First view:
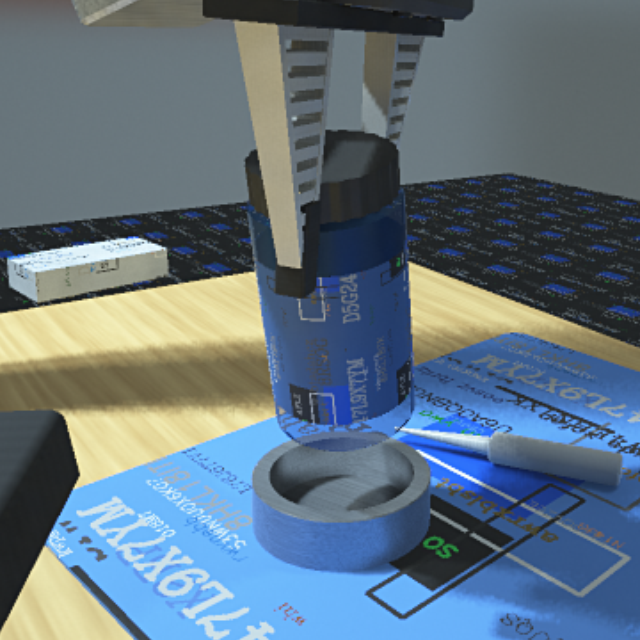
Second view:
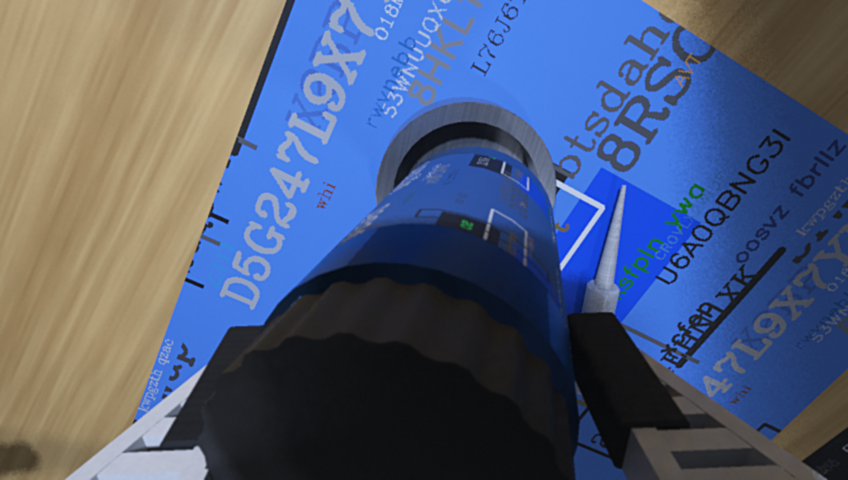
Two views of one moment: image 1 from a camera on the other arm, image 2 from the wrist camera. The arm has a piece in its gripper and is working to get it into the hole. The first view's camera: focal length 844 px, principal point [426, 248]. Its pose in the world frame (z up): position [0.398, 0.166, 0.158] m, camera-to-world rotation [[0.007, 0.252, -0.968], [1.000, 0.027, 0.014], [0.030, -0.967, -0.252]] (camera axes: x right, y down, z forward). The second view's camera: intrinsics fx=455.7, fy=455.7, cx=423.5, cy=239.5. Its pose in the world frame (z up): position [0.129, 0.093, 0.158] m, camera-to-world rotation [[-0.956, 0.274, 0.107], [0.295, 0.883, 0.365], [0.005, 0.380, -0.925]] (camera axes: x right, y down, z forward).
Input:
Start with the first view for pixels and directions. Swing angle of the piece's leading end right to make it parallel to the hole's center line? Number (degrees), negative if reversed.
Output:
-5
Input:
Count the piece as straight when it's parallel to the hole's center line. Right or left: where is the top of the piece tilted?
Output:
left
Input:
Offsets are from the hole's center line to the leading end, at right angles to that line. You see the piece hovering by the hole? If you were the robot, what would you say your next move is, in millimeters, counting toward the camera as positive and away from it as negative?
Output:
-1.0 mm
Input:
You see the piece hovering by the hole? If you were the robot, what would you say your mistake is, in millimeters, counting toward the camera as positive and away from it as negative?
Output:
+1.0 mm
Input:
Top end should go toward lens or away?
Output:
away
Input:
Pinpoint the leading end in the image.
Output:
[346, 409]
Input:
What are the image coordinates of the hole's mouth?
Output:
[342, 471]
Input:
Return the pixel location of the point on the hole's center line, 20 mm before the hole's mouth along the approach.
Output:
[342, 419]
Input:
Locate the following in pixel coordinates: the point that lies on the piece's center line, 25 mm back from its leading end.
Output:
[340, 348]
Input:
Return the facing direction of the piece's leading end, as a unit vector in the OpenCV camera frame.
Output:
[0.03, 0.89, 0.45]
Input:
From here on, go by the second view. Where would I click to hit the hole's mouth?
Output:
[466, 196]
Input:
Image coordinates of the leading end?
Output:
[471, 224]
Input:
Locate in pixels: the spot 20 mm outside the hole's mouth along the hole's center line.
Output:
[471, 214]
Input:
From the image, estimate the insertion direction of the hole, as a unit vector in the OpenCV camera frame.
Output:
[-0.01, -0.38, 0.92]
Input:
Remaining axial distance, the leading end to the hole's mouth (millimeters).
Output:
24.3 mm
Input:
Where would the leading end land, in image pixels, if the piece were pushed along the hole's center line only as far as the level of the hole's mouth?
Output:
[464, 200]
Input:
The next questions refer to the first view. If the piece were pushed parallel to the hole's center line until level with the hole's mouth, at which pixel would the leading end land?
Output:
[346, 472]
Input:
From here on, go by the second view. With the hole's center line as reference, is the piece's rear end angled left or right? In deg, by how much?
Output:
12° left
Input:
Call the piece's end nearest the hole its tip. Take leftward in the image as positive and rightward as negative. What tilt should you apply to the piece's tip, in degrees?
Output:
12°
